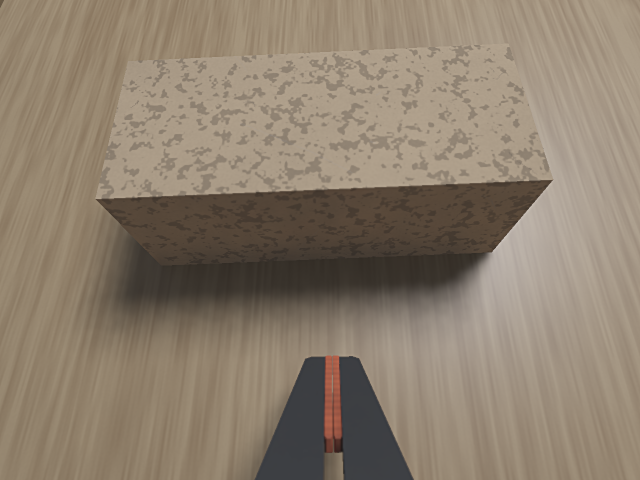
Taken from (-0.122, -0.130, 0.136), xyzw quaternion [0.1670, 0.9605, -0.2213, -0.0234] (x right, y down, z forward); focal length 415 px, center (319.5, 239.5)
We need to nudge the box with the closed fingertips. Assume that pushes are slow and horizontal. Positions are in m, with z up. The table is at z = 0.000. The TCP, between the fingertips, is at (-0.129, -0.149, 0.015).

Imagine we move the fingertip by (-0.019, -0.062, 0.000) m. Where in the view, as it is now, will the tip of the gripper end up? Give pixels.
(321, 172)

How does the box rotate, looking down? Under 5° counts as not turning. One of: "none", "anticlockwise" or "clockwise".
none

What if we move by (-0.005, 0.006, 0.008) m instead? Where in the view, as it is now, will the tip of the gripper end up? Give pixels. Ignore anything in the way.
(357, 371)

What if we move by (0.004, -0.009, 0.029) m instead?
(302, 310)
